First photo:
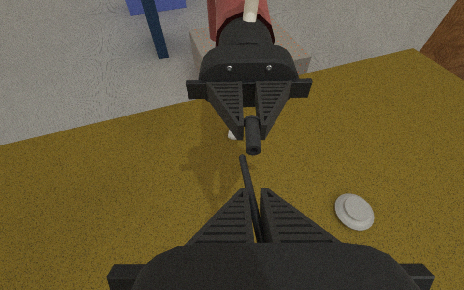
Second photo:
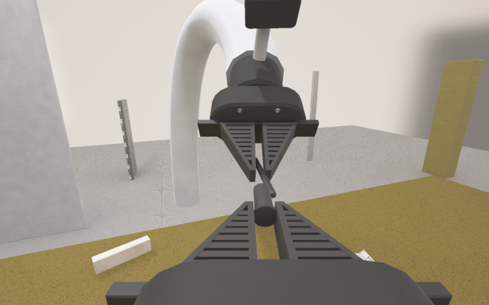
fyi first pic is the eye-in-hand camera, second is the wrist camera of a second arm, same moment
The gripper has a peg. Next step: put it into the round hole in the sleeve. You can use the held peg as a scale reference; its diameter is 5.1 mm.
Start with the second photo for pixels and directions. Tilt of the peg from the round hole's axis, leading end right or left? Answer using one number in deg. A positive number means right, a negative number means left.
8.1

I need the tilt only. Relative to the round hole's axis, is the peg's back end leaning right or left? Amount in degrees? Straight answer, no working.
8.1° left

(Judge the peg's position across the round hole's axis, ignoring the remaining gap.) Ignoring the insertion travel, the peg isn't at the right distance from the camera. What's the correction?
Bring it closer to the camera.

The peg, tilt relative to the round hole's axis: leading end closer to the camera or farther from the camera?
Farther

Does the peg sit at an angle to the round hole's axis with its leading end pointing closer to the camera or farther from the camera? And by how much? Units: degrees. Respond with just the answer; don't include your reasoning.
3.3° farther
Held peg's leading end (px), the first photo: [241, 155]
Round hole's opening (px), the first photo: [253, 150]
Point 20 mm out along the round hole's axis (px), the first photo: [255, 175]
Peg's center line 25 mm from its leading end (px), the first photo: [248, 185]
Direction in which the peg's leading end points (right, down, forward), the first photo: [-0.15, -0.74, 0.65]
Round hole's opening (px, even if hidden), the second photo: [261, 190]
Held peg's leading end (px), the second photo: [273, 196]
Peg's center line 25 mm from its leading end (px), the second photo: [264, 178]
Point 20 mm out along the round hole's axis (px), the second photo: [259, 177]
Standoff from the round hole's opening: 0.2 mm
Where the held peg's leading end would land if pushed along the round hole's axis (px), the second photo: [273, 196]
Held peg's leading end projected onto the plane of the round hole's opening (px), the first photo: [241, 154]

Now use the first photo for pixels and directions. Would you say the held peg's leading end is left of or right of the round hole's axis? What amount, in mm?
8.5 mm left
